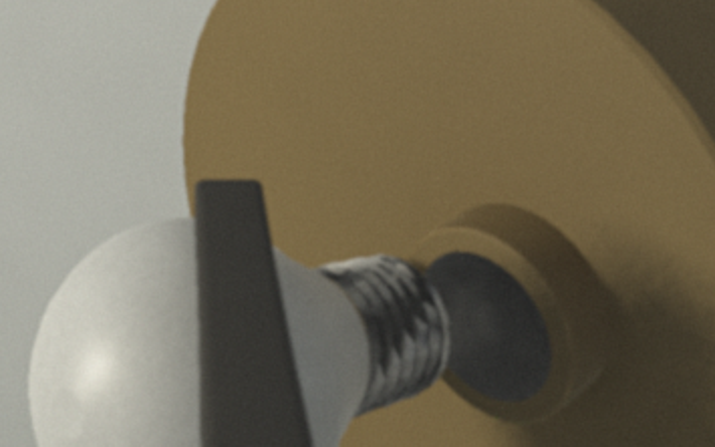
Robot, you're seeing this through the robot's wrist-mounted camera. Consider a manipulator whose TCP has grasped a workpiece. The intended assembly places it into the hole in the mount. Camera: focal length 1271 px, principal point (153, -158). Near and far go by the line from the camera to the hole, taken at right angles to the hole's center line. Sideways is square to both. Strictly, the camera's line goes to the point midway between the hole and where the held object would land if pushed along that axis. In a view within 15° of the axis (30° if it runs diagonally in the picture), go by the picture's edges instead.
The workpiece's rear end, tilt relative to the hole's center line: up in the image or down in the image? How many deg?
10° up
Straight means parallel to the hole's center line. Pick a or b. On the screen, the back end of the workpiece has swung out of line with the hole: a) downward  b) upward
b
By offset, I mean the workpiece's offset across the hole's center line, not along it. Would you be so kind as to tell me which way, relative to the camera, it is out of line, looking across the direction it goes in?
Away from the camera
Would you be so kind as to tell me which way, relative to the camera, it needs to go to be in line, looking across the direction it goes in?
Toward the camera
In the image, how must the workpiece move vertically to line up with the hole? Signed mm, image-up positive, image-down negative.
-5.7 mm
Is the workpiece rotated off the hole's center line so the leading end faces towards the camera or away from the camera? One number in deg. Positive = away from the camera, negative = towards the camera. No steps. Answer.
12
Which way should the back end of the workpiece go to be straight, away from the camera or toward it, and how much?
Away from the camera, 12 degrees.
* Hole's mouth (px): (482, 326)
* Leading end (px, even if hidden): (396, 323)
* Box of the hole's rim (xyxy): [420, 251, 551, 401]
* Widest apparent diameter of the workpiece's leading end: 134 px
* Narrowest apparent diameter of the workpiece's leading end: 98 px
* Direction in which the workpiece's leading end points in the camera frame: [0.72, 0.10, 0.69]
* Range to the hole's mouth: 16.7 cm
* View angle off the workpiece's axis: 37°
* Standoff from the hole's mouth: 3.3 mm
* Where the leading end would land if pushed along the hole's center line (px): (412, 312)
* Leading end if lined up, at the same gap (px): (466, 337)
